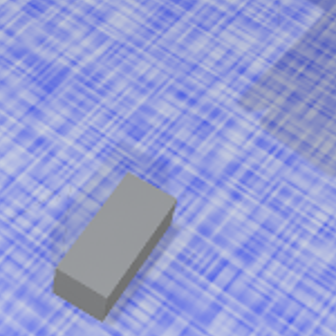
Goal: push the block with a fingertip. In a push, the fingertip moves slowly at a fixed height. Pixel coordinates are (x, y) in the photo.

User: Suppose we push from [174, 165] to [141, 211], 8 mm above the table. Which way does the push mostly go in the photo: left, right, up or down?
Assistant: down

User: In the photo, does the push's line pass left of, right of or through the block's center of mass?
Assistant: Through it

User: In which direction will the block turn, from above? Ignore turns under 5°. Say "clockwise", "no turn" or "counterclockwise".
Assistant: no turn
